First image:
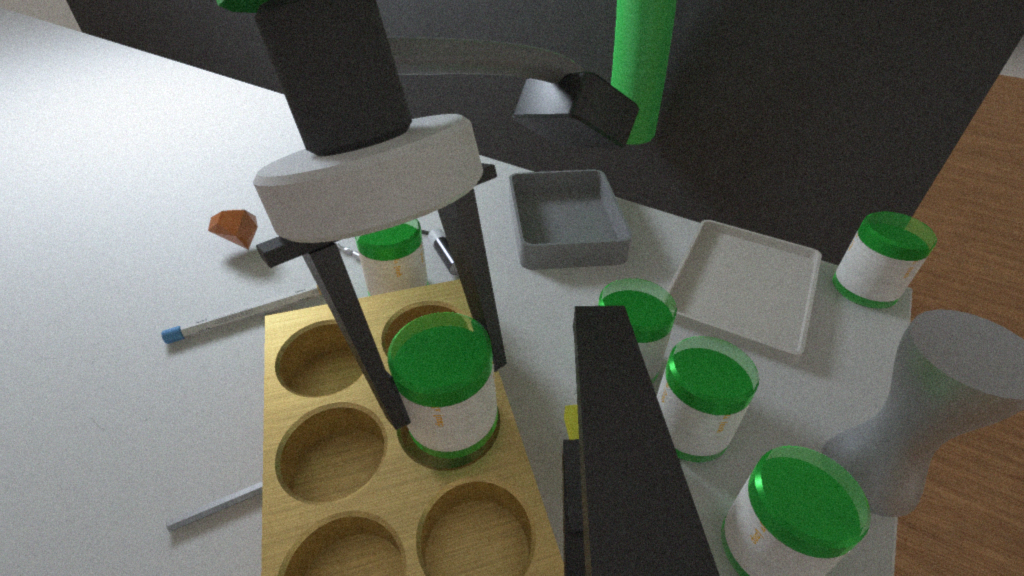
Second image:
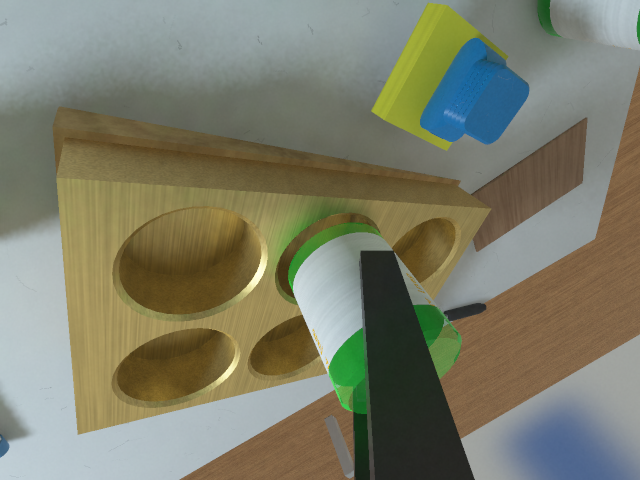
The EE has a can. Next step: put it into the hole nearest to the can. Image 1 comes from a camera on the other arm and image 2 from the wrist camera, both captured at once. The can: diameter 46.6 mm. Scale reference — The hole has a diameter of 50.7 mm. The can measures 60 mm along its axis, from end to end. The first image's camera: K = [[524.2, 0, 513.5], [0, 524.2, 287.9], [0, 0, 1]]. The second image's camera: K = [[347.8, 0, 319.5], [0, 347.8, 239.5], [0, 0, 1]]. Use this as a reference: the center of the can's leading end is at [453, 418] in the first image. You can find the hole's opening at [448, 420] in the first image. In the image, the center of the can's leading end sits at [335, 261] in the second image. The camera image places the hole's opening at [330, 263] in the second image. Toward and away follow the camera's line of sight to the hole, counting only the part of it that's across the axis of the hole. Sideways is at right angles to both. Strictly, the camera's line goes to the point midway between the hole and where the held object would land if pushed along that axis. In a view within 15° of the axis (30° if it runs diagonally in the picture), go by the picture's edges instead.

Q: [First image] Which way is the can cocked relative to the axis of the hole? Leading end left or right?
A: Right
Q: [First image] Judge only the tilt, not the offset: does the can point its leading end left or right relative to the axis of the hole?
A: Right
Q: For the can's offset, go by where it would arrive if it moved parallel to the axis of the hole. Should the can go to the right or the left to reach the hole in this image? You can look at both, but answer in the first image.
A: The left
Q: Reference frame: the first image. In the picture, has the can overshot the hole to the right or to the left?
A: It has overshot to the right.
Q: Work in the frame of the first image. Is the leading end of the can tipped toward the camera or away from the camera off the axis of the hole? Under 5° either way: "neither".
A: neither
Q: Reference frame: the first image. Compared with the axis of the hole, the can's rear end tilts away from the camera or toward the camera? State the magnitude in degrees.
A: 3° away
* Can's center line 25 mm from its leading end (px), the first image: [448, 391]
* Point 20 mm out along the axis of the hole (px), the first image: [446, 400]
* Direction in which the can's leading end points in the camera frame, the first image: [0.03, 0.71, 0.70]
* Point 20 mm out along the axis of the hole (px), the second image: [352, 292]
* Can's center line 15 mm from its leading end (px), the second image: [349, 284]
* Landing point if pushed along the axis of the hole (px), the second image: [333, 258]
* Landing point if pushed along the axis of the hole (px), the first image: [453, 420]
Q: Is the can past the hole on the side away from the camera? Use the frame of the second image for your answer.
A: No
